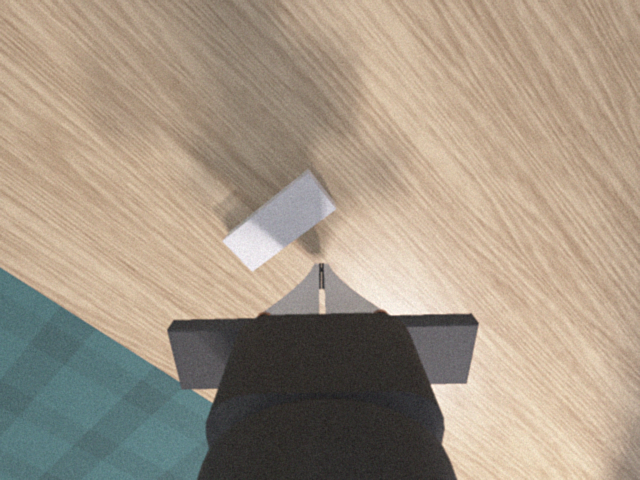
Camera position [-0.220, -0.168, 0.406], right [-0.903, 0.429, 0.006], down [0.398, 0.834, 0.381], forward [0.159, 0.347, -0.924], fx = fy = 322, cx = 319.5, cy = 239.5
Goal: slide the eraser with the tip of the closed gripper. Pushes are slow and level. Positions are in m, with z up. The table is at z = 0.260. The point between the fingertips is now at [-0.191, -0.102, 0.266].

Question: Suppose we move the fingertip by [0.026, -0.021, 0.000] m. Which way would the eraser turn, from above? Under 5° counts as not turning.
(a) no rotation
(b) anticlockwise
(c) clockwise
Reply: c

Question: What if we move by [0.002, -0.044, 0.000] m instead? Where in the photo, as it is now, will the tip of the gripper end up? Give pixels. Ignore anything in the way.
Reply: [273, 189]

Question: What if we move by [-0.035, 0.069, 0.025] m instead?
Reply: [451, 380]
